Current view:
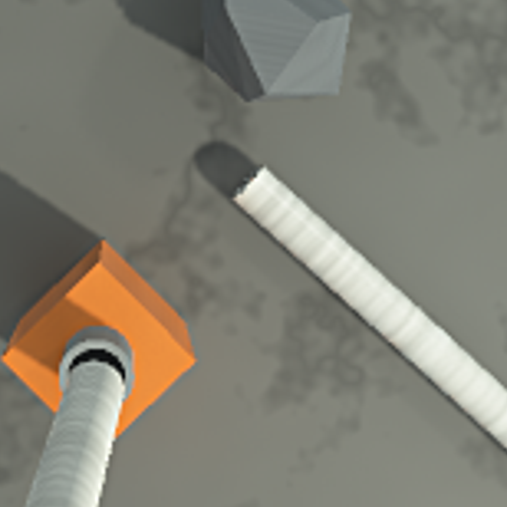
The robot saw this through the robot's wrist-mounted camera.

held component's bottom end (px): [95, 387]
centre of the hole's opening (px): [96, 377]
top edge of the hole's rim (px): [96, 348]
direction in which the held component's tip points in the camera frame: [0.10, -0.31, 0.94]
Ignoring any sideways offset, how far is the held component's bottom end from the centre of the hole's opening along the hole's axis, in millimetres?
Hard to tell when looking along the axis: about 0 to 14 mm. A side view would help.
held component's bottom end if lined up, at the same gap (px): [95, 387]
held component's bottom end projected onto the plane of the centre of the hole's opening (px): [96, 377]
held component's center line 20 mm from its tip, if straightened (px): [92, 417]
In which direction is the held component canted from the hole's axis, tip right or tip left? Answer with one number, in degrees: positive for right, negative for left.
6
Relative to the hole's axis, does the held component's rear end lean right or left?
left
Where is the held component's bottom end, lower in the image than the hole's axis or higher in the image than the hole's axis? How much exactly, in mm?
0.0 mm
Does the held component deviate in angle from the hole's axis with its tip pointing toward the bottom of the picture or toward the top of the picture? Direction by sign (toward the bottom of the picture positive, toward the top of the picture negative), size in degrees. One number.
-15
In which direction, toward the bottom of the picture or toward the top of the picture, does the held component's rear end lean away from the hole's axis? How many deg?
15 degrees down
